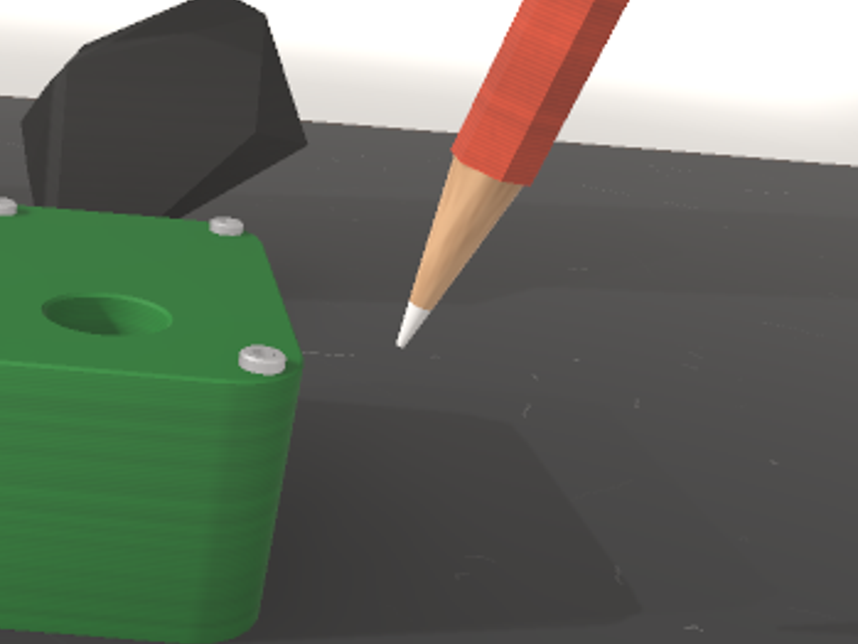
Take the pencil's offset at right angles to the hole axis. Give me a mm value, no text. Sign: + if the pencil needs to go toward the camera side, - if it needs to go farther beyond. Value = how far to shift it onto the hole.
-13.8
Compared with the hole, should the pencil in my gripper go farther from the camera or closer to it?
It should go farther from the camera.
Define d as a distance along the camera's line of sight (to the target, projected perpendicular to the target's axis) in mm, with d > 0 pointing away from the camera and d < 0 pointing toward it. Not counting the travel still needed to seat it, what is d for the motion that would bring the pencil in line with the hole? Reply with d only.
13.8
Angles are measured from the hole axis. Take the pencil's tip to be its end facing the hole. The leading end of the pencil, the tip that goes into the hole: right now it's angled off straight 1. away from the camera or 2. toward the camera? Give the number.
1
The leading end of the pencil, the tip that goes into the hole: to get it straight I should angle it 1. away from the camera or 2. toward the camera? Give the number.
2
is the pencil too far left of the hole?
no
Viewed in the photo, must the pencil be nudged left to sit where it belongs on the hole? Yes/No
Yes
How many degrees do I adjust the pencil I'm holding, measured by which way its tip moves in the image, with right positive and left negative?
13.1°
